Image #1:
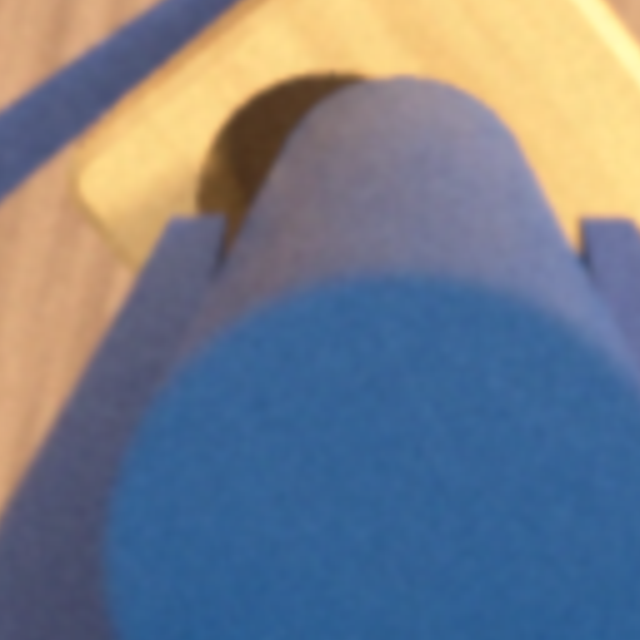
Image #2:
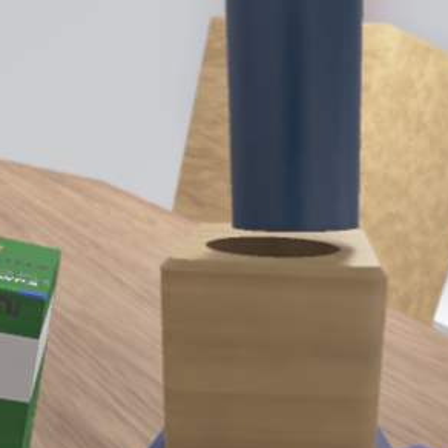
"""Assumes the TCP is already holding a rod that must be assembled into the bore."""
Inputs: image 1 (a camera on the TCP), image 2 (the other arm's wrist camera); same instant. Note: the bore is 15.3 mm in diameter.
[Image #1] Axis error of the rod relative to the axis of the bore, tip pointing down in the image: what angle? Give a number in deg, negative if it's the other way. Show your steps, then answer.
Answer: Tip at (403, 206)
50 mm back along its center line: (403, 359)
If it were straight, that would be at (389, 440)
The difference has a component of 80.0 px up in the image
At about 26.3 px/mm, that's 80.0 / 26.3 = 3.0 mm
Its rear end leans asin(3.0 / 50) = 3° that way, so its tip points down in the image
Final answer: 3
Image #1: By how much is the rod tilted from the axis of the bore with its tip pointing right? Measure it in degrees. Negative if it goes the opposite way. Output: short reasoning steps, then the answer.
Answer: Tip at (403, 206)
50 mm back along its center line: (403, 359)
If it were straight, that would be at (389, 440)
The difference has a component of 14.2 px right
At about 27.33 px/mm, that's 14.2 / 27.33 = 0.5 mm
Its rear end leans asin(0.5 / 50) = 1° that way, so its tip points left
Final answer: -1
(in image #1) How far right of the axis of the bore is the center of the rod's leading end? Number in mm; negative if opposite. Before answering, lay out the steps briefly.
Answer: Tip at (403, 206), bore at (330, 203)
Gap along the axis ≈ 1.8 mm
Pushed straight in, it lands at (403, 200)
Its miss has a component of 73.1 px right
Scale that way ≈ 17.71 px/mm
Offset = 73.1 / 17.71 = 4.1 mm
Final answer: 4.1
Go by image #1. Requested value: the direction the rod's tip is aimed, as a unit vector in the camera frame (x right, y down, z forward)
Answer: [-0.05, -0.13, 0.99]
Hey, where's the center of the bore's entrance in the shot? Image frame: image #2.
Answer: (273, 246)
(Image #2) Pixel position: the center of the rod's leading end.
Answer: (295, 226)
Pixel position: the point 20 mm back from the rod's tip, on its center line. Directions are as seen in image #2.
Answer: (294, 37)
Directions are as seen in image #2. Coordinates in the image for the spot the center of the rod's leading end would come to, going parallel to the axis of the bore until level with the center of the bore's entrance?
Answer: (295, 242)
